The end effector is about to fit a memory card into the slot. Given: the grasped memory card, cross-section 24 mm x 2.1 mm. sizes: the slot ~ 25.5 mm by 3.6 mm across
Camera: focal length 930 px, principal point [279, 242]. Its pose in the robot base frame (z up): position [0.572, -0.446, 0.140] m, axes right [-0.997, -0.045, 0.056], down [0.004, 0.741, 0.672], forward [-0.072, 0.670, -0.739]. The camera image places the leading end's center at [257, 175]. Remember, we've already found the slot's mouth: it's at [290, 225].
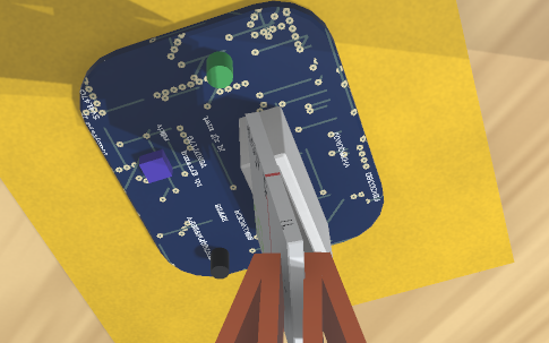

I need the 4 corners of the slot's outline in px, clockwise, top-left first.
[256, 173], [277, 167], [321, 272], [302, 277]

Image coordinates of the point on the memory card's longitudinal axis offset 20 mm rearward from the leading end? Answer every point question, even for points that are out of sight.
[281, 254]

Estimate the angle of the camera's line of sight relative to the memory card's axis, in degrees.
36

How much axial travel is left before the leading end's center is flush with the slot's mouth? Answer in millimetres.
2.1 mm

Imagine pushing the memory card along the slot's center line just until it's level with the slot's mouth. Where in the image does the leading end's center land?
[256, 167]

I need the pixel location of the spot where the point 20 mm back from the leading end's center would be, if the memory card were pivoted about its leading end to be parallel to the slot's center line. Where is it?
[262, 261]

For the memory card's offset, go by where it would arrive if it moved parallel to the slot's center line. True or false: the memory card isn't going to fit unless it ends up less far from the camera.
False

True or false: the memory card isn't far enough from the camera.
True

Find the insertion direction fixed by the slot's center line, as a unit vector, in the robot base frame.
[0.00, 0.00, -1.00]

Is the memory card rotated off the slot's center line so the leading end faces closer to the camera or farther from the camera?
Farther

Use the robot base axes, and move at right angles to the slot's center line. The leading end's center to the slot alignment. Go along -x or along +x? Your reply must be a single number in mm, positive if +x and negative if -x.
-6.2

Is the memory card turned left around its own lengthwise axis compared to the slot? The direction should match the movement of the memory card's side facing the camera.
No

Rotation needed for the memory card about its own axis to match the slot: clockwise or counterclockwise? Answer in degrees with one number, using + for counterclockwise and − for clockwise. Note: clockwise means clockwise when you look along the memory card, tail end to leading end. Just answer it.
15

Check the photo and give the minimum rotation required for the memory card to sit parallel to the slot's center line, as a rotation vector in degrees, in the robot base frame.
[-3, 8, 0]

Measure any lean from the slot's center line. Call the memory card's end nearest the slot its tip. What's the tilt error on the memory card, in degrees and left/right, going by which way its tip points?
8° left

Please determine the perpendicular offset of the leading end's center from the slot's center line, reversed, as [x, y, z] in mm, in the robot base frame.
[-6.2, 12.4, 0.0]

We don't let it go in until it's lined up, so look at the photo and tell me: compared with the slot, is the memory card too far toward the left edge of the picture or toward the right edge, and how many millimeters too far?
Toward the left edge, 4.8 mm

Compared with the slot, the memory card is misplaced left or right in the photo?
Left

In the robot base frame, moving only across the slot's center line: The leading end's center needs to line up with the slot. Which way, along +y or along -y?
+y
